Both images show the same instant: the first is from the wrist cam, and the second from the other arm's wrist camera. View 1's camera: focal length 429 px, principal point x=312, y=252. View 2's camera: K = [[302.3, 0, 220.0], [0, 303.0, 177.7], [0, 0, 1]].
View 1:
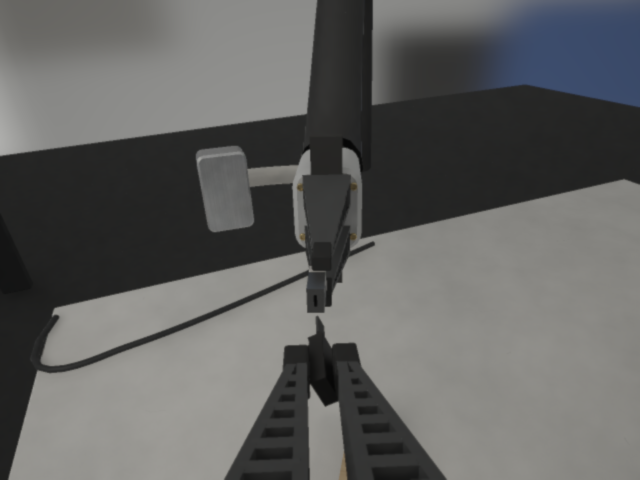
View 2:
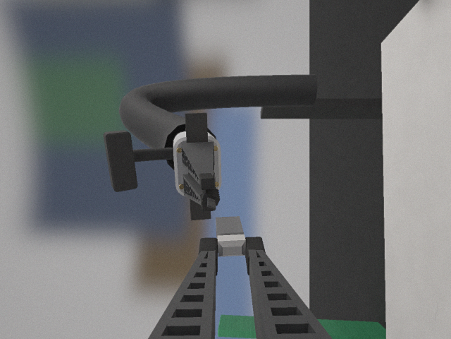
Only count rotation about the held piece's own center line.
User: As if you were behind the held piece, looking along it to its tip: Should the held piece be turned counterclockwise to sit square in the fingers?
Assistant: no
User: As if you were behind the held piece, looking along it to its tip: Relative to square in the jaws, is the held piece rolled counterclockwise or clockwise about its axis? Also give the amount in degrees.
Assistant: counterclockwise, 25°
